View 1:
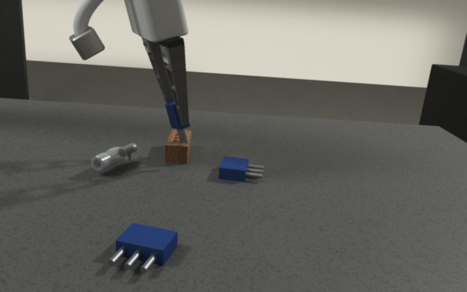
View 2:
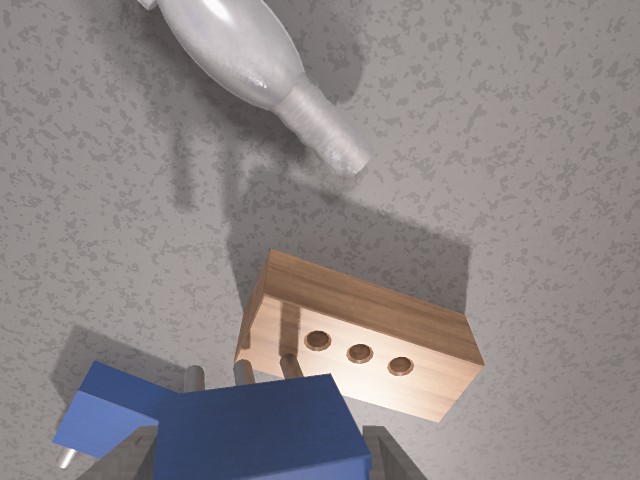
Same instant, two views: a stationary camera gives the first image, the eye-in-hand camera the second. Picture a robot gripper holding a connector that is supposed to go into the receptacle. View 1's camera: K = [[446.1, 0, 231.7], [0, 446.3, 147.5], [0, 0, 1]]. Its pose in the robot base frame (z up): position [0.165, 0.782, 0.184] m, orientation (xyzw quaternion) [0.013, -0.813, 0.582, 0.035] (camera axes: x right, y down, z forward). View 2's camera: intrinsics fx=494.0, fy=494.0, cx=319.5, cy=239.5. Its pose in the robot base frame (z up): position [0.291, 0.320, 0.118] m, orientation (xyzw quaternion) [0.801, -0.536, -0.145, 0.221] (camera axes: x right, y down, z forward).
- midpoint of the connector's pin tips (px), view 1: [184, 142]
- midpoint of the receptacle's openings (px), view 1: [176, 137]
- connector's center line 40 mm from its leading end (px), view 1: [175, 108]
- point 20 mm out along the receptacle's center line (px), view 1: [176, 121]
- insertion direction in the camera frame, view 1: [-0.07, 0.94, 0.32]
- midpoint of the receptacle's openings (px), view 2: [359, 354]
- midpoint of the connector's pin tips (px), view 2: [242, 367]
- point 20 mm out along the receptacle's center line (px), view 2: [366, 416]
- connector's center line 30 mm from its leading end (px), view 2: [257, 444]
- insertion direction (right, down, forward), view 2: [0.00, -0.51, 0.86]
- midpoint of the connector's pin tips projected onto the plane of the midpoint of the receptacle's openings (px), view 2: [244, 357]
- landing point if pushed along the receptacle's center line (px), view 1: [184, 145]

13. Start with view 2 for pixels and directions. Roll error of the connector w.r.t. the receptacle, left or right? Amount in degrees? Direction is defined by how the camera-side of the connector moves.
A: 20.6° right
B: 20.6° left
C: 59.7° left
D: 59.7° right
B

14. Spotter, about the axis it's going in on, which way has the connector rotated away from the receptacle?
Counterclockwise

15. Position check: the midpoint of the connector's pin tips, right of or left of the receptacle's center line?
left

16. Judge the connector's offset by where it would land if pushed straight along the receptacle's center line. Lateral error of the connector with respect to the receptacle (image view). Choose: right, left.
Left

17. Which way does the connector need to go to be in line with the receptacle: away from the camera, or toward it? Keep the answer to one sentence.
It needs to go toward the camera.

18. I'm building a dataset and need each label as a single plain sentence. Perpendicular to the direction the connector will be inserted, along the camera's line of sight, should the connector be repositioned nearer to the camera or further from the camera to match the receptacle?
It should be repositioned nearer to the camera.

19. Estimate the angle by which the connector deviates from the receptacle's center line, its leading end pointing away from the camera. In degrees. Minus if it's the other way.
14.9

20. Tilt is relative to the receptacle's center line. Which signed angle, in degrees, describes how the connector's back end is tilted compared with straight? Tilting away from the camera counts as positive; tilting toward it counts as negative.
-14.9°

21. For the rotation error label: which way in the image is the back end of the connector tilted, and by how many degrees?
Right, 13.2°

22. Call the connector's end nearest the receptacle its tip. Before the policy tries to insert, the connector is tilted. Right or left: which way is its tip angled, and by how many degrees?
Left, 13.2 degrees

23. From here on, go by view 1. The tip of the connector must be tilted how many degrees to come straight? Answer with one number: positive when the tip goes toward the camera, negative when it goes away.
-9.2°

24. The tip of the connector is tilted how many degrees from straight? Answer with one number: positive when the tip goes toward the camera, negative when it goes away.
+9.2°

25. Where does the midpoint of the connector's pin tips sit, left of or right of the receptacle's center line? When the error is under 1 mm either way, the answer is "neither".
right
